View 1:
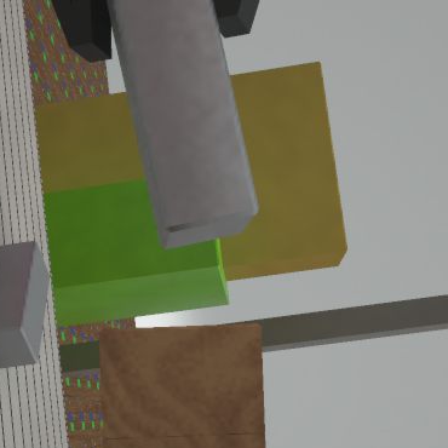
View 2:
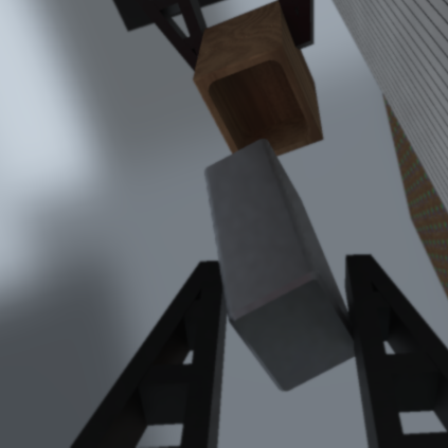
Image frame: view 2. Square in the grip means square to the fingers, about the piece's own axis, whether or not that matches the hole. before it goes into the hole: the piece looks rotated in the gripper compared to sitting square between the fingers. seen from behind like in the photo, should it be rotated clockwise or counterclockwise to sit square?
clockwise

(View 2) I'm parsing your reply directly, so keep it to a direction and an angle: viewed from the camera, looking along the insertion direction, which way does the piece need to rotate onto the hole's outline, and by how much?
clockwise 3.1°

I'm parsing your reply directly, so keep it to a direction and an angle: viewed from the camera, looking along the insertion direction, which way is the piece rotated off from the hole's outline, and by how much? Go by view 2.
counterclockwise 3.1°

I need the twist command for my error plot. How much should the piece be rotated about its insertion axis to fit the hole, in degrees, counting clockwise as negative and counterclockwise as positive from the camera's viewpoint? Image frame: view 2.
-3.1°

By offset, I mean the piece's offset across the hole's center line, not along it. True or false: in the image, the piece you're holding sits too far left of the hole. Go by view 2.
True

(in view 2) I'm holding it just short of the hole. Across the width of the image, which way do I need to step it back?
To the right.

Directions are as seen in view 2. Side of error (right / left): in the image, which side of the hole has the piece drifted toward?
Left

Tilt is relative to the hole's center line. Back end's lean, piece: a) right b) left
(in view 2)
a

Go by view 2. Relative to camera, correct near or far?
Near

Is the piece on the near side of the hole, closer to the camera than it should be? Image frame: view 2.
No

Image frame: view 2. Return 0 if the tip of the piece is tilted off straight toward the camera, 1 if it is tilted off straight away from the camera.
1

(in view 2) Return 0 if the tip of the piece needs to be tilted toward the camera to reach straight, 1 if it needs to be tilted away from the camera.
0

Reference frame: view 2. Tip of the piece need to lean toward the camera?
Yes
